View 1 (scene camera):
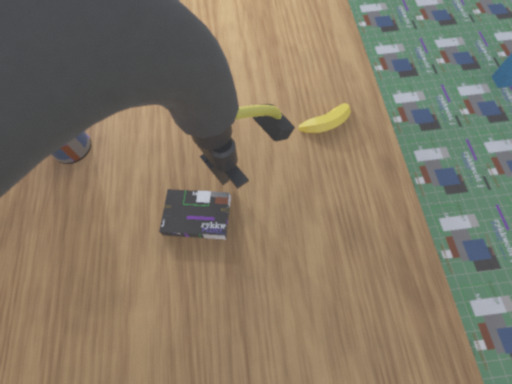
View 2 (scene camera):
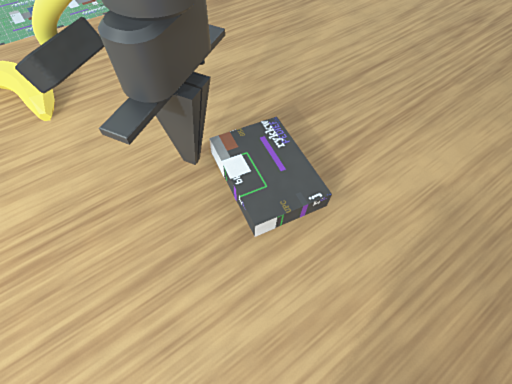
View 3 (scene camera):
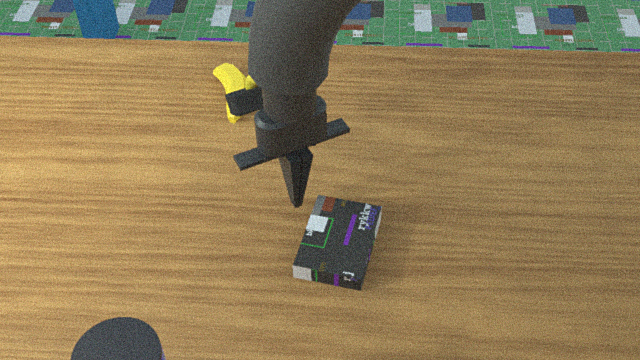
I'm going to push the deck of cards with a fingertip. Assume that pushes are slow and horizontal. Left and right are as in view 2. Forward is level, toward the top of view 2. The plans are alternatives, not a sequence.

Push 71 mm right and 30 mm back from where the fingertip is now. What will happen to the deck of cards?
It slides, and turns counterclockwise by about 25° (seen from above).

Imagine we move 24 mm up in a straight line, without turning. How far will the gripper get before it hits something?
All the way

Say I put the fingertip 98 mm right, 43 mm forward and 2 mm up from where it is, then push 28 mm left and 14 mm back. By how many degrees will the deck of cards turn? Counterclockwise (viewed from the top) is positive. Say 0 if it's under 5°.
16

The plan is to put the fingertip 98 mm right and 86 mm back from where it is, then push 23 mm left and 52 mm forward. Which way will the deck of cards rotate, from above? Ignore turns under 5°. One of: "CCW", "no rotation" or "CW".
no rotation

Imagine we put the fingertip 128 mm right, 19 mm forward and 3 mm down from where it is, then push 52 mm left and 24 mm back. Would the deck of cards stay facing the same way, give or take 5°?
Yes.

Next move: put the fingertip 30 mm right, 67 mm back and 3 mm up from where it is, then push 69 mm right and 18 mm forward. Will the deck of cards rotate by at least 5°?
Yes.

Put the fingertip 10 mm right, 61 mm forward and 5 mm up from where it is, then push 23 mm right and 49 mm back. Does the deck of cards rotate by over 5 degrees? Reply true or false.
true

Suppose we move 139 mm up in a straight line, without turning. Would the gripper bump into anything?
No

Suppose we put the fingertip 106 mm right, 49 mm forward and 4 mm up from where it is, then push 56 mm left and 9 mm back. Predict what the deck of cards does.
It slides, and turns counterclockwise by about 25° (seen from above).

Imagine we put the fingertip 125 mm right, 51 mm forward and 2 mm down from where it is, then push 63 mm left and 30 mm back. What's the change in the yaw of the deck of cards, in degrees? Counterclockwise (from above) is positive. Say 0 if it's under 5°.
25
